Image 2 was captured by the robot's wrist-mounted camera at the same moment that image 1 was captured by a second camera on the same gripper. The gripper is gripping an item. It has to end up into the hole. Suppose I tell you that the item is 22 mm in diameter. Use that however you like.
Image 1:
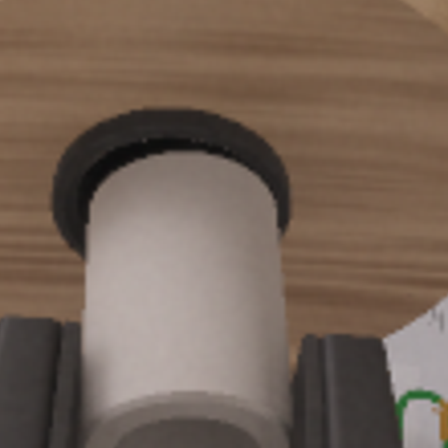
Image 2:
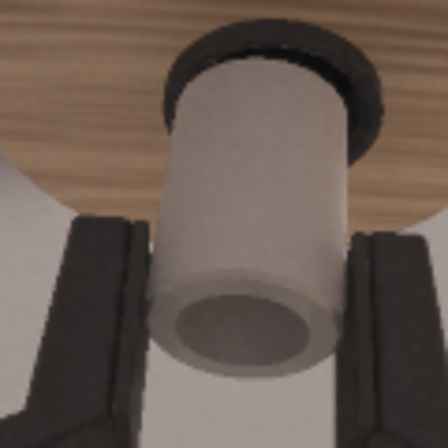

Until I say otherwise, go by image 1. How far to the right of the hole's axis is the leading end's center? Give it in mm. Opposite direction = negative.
1.4

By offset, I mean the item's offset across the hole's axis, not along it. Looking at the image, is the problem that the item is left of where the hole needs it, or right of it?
It's right of it.

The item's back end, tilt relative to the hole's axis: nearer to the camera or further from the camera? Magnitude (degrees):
Further, 1°
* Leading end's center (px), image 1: (182, 217)
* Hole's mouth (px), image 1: (170, 214)
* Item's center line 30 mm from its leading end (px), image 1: (187, 441)
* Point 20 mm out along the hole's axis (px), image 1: (165, 353)
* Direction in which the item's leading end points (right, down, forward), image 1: [0.00, -0.84, 0.55]
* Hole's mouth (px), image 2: (273, 118)
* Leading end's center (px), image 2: (261, 121)
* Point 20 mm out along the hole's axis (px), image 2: (268, 245)
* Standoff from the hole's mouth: 0.6 mm
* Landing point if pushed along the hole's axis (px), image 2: (261, 118)
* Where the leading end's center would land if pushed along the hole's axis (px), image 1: (182, 214)

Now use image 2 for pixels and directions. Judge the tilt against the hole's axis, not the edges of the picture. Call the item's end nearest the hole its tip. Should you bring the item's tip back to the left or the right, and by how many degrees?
The left, 2°

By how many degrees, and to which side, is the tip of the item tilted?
2° to the right
